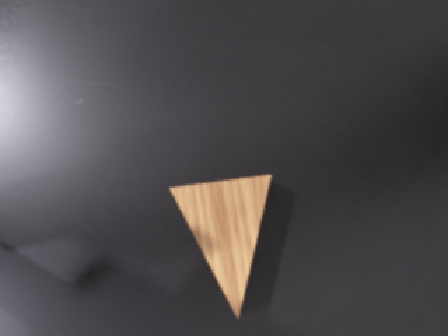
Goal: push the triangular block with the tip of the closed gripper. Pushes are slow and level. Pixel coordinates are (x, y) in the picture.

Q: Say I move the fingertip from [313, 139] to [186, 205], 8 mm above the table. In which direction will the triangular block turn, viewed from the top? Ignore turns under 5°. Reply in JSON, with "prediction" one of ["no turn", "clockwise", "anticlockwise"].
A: {"prediction": "anticlockwise"}
